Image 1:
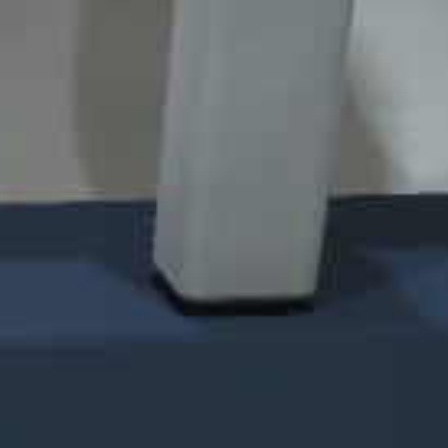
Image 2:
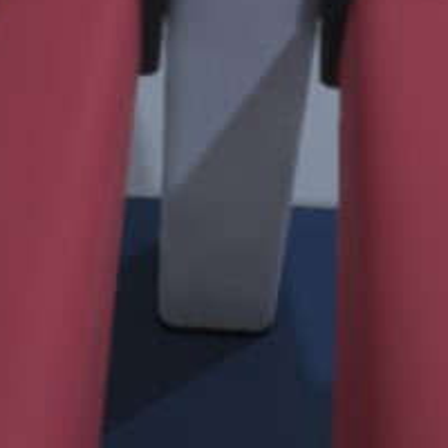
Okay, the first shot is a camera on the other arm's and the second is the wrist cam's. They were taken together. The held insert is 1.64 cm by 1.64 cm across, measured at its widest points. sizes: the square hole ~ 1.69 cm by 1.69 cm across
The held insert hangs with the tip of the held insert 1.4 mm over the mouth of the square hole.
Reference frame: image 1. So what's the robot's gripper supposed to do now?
It's lined up and straight, so slide it straight in.

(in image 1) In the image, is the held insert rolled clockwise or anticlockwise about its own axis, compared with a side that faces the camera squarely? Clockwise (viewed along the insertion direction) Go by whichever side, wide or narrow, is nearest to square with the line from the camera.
Anticlockwise
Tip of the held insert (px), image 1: [231, 281]
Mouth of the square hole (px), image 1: [231, 293]
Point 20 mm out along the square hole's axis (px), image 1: [251, 117]
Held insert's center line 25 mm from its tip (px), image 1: [256, 57]
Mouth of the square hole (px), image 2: [217, 282]
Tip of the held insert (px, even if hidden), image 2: [218, 278]
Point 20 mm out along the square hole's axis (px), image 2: [223, 212]
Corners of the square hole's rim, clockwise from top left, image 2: [164, 227], [277, 234], [273, 340], [154, 333]
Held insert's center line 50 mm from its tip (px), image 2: [236, 74]
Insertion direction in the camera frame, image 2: [-0.08, 0.65, 0.76]
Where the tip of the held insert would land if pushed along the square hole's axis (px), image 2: [218, 283]
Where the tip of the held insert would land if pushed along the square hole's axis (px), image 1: [229, 292]
